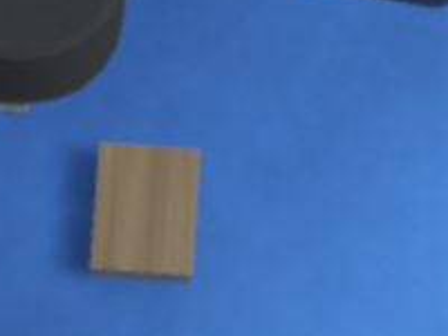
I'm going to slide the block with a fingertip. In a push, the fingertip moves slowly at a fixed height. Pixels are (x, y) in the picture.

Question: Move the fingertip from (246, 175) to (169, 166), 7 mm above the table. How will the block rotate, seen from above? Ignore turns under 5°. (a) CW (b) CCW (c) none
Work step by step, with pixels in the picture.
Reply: In the picture, it goes mostly left.
The center of mass is at (144, 213).
The push's line passes above the center of mass.
Pushing left, above the center of mass, turns it counterclockwise.
Answer: b
